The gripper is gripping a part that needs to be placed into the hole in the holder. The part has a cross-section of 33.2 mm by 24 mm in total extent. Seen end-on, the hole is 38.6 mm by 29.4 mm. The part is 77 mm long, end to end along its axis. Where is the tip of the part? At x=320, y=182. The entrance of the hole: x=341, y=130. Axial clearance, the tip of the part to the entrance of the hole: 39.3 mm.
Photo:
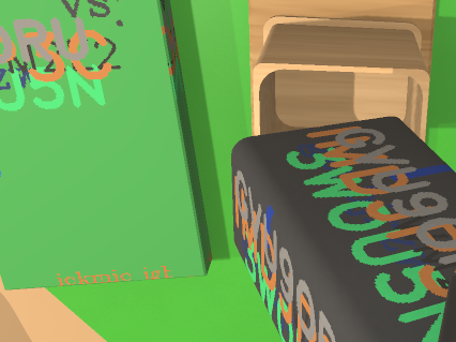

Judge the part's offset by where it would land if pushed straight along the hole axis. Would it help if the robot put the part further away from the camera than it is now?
Yes
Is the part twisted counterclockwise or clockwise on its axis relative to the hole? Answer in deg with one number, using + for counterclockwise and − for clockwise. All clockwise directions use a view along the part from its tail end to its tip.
0
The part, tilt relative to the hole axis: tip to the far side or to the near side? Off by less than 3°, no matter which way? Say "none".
near side
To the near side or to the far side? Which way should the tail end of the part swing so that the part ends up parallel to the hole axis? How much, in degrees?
near side, 6°
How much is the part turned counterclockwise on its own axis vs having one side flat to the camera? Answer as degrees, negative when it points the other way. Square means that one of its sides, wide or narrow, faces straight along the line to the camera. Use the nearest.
-32
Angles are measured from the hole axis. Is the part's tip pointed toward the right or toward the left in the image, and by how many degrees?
Toward the left, 24°
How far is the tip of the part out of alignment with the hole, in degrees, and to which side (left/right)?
24 degrees, left
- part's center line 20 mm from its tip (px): x=365, y=243
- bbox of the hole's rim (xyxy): [258, 68, 424, 186]
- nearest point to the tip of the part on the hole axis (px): x=339, y=205
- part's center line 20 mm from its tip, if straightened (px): x=316, y=236
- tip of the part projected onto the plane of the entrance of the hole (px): x=326, y=110
